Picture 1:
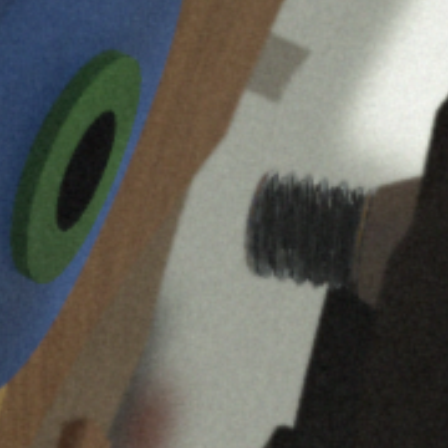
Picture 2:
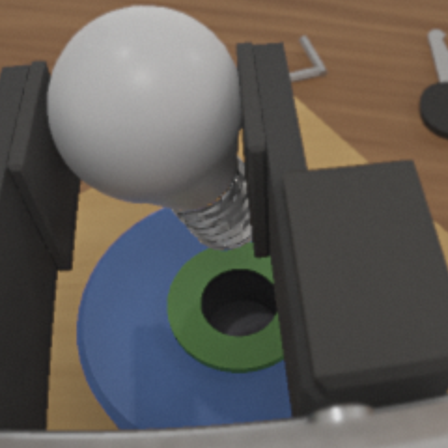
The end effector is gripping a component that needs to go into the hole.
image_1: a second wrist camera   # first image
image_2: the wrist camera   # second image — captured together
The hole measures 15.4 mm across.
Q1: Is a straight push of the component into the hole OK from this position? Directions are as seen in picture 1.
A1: No. Tilt the component's tail end 11.7° down in the image and 16.1° away from the camera, pivoting on its leading end. Move the component 3 mm down in the image and 3 mm toward the camera. Then guide it straight in.
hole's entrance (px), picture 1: (86, 171)
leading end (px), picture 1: (261, 221)
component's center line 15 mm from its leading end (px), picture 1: (377, 243)
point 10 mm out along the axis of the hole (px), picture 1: (156, 203)
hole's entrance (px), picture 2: (239, 301)
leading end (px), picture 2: (231, 217)
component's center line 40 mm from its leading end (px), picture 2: (110, 58)
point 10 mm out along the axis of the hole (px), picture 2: (236, 276)
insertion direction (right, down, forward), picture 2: [0.00, 0.73, 0.69]
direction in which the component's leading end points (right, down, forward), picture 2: [0.34, 0.64, 0.69]
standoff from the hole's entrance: 23 mm
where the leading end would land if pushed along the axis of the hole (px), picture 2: (238, 282)
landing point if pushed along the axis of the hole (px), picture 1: (102, 149)

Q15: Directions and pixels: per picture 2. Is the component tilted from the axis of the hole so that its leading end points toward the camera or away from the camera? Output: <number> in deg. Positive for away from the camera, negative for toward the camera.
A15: 0.9
